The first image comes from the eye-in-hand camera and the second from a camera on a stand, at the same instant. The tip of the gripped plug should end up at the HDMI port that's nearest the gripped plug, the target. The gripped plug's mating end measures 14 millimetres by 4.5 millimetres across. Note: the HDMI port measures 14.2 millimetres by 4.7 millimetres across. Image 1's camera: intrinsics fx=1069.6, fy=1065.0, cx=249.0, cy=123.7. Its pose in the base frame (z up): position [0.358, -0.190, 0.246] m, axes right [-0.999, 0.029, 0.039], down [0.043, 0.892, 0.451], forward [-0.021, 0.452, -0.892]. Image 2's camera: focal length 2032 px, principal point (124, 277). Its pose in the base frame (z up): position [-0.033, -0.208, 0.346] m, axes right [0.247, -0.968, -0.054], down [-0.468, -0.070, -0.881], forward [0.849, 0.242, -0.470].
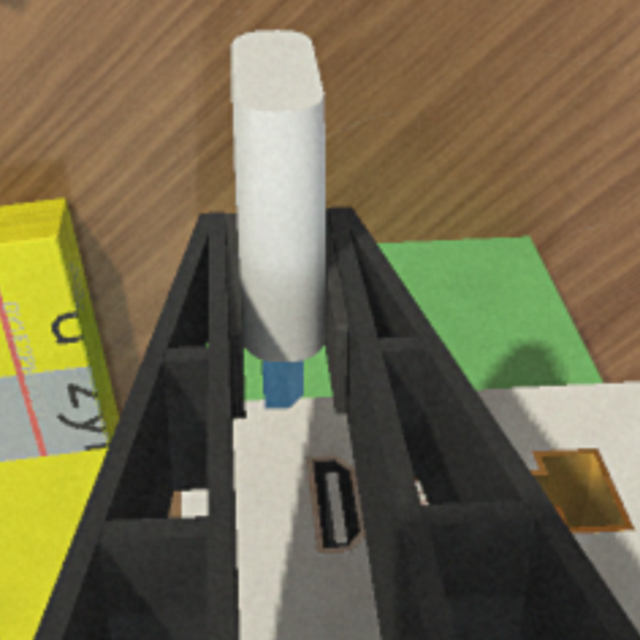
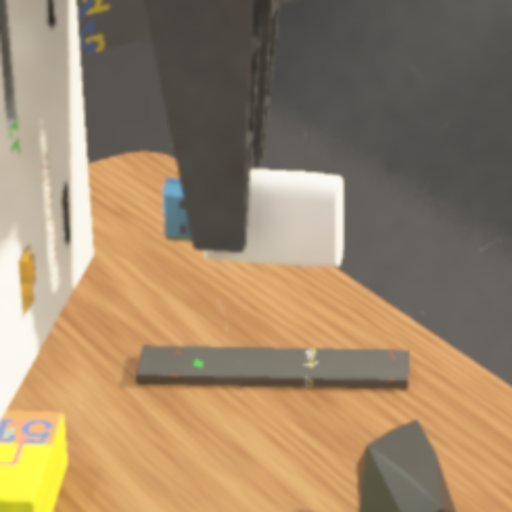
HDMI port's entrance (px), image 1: (336, 501)
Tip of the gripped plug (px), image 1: (281, 368)
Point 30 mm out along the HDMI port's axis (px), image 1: (338, 305)
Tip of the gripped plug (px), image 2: (165, 210)
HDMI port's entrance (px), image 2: (66, 214)
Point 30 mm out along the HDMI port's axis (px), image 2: (200, 223)
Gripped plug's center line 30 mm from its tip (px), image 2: (301, 219)
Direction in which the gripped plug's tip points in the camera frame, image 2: [-0.97, -0.07, 0.24]
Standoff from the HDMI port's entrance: 21 mm
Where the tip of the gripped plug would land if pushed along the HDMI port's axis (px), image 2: (74, 205)
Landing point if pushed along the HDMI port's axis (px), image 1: (283, 499)
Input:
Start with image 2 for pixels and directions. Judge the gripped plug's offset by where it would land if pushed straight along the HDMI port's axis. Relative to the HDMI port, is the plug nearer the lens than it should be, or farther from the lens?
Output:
Farther
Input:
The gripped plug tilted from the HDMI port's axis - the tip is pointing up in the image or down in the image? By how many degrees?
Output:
0°
